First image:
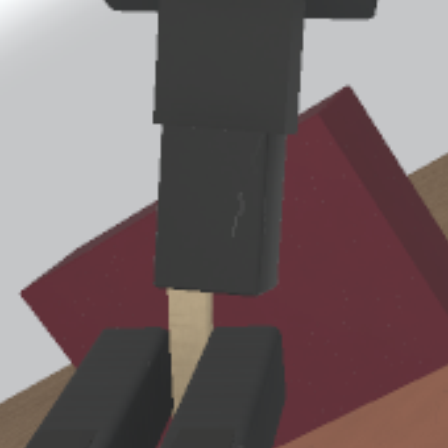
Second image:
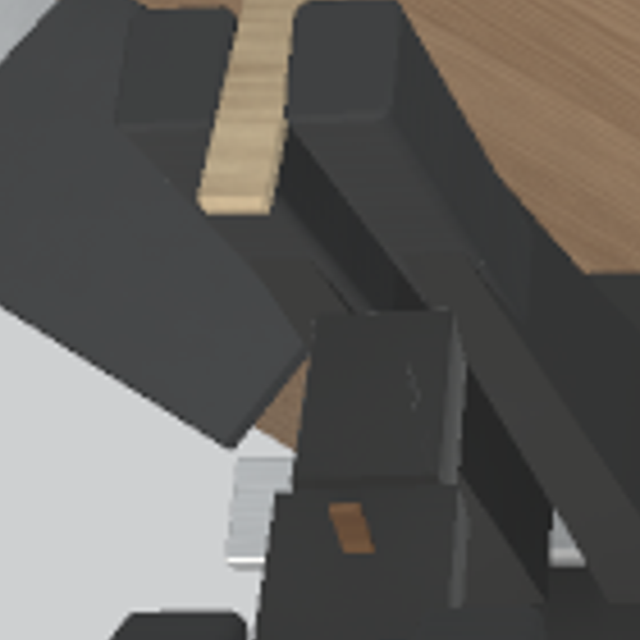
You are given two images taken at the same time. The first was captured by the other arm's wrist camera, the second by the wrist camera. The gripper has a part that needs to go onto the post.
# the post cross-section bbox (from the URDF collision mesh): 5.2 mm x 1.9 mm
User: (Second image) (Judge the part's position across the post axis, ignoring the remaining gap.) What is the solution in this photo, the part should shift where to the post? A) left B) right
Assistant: A
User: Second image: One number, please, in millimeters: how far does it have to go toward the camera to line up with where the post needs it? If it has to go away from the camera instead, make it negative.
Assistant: +12.6 mm
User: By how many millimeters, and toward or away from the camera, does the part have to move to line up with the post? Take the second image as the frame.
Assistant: 12.6 mm toward the camera.
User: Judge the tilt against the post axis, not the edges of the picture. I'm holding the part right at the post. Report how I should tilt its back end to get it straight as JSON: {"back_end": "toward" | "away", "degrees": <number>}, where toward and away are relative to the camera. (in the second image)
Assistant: {"back_end": "away", "degrees": 6}
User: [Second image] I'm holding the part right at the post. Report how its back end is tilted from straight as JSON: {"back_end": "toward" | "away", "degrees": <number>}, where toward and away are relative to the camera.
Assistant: {"back_end": "toward", "degrees": 6}
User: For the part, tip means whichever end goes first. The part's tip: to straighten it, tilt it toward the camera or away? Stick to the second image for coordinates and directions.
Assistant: Toward, by 6°.
